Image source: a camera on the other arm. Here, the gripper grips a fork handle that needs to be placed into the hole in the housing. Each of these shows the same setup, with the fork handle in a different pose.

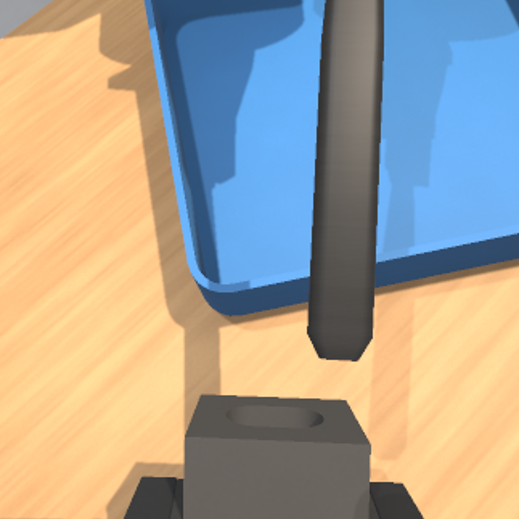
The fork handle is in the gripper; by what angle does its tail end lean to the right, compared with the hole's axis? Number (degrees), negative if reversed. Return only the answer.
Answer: 1
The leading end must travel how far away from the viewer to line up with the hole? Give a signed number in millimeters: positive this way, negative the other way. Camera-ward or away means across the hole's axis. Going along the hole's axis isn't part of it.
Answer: -2.3
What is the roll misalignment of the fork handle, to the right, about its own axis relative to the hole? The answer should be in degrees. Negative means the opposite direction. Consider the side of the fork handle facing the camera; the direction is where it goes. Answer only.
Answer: 0
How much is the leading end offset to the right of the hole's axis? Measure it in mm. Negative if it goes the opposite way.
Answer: 10.4
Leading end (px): [338, 359]
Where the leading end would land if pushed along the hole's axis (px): [336, 416]
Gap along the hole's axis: 9.7 mm

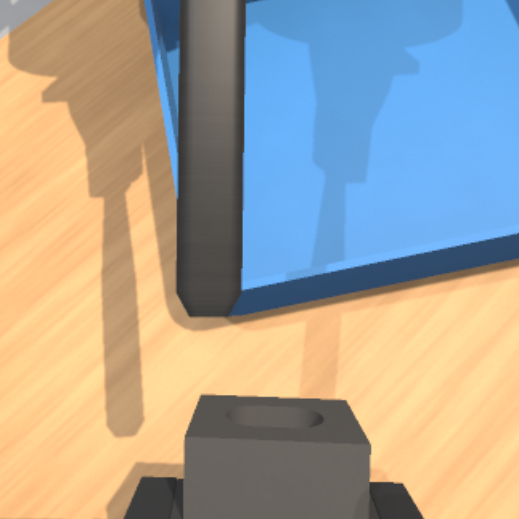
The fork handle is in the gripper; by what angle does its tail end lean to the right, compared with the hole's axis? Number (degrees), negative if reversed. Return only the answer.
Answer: -1
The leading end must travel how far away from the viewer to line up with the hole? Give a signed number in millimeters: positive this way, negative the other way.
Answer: 0.3
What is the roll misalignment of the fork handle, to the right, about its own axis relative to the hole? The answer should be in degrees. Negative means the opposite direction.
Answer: 10
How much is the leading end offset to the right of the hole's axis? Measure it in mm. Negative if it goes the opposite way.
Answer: -11.5
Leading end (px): [208, 316]
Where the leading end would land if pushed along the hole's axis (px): [206, 414]
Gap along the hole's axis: 16.6 mm

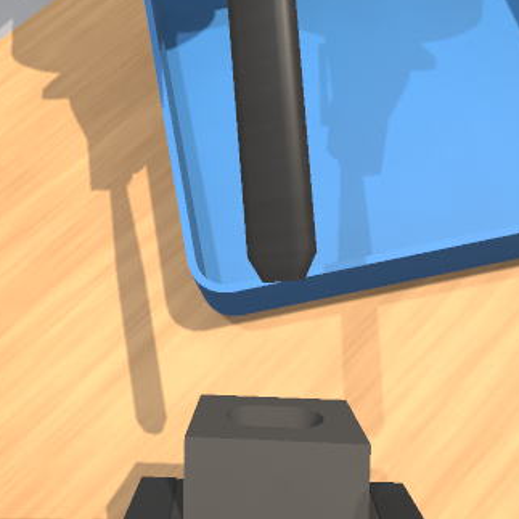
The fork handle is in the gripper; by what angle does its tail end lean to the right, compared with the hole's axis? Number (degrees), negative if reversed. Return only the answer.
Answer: -6
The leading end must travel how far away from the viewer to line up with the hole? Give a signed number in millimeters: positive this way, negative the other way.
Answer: 8.6
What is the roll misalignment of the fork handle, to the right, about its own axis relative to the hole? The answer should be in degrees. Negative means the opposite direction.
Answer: -28
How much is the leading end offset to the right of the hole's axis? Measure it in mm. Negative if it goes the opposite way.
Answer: 0.8
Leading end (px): [283, 281]
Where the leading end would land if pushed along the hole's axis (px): [279, 435]
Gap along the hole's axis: 23.4 mm

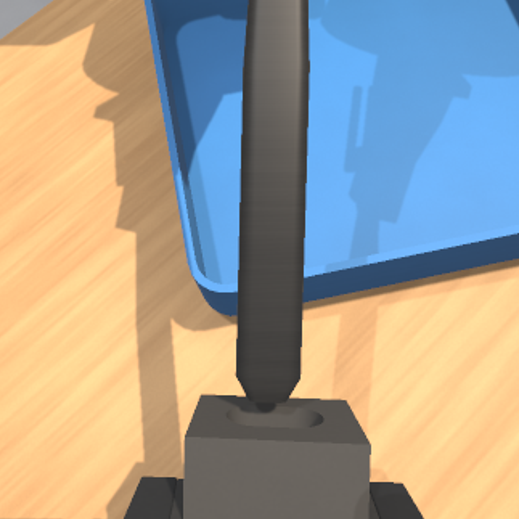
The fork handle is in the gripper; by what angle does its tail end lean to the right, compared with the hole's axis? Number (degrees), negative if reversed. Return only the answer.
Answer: 0
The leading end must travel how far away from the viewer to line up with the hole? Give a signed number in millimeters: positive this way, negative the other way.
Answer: -0.9
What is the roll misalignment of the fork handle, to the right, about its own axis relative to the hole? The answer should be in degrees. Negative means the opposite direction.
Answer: 0
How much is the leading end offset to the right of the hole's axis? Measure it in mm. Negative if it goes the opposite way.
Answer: -1.3
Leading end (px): [267, 399]
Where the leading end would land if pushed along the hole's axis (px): [267, 413]
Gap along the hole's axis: 2.4 mm

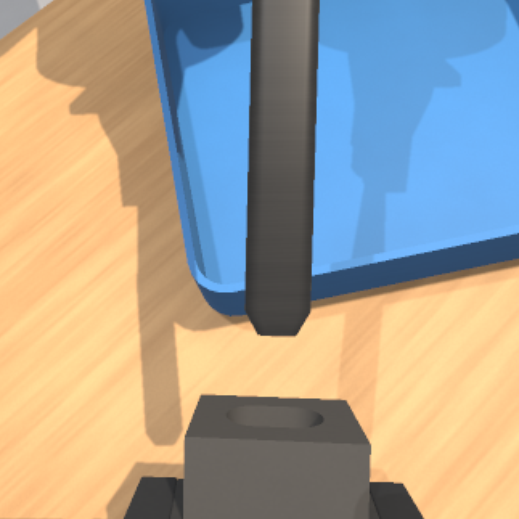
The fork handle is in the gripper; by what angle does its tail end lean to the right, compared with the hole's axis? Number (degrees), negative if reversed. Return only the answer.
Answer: 0
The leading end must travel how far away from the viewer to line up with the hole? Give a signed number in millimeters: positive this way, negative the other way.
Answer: 0.0
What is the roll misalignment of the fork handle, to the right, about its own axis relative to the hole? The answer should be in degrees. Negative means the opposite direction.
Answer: 0
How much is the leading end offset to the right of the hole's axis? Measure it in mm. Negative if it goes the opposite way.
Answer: 0.0
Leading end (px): [276, 334]
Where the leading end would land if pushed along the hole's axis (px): [274, 416]
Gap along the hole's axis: 13.8 mm

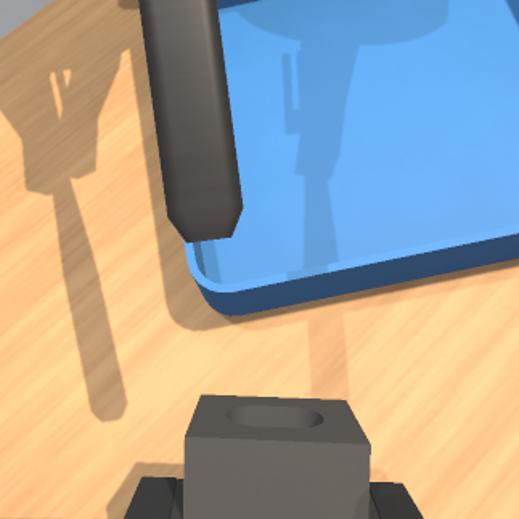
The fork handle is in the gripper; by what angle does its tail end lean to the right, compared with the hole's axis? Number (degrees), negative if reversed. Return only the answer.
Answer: -9
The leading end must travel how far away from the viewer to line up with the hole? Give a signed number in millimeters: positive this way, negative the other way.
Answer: 11.5
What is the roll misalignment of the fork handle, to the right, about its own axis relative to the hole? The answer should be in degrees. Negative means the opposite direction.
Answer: 4
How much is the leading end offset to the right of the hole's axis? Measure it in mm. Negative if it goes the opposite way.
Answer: -10.8
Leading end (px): [209, 240]
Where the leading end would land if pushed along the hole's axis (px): [204, 440]
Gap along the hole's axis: 29.3 mm

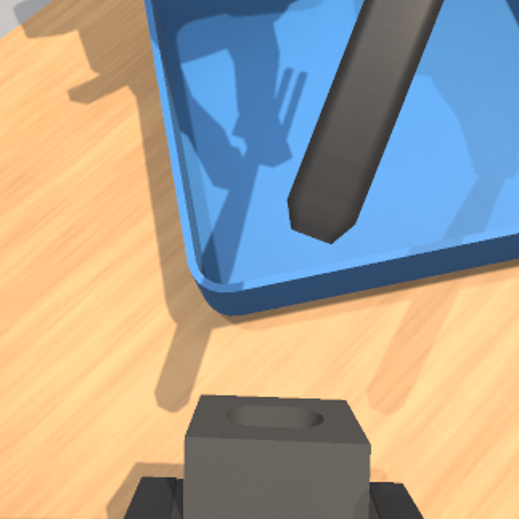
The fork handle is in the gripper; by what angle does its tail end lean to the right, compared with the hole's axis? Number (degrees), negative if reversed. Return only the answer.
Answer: 20
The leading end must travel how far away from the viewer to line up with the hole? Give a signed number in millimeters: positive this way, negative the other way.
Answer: 6.4
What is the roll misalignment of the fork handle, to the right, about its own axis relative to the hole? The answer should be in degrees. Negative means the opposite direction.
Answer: -7
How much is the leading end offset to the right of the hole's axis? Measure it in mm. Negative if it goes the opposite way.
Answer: 5.0
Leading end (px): [311, 236]
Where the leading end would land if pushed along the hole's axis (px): [305, 432]
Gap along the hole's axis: 30.3 mm
